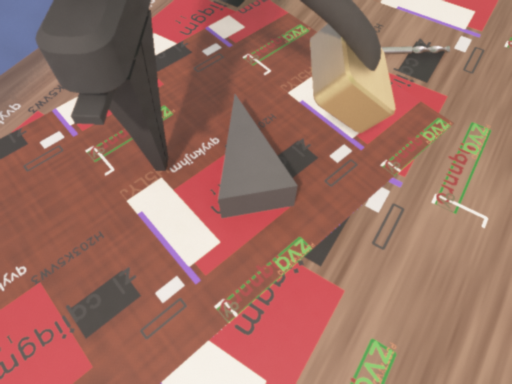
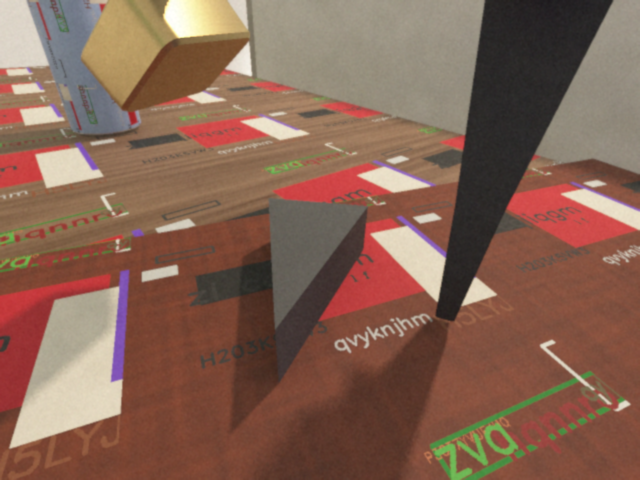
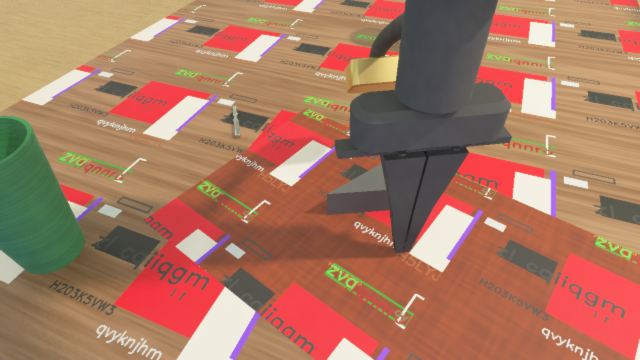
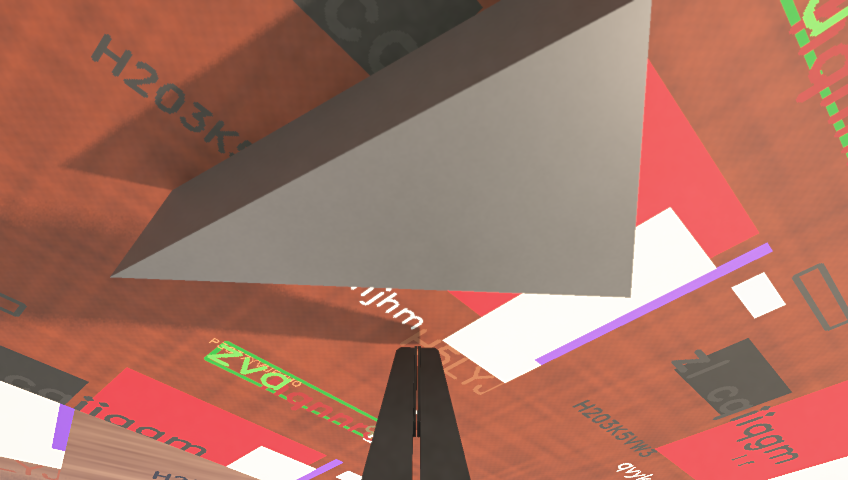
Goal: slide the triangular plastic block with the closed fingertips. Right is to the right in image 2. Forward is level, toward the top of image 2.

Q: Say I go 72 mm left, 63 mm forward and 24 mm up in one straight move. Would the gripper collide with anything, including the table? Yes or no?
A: Yes
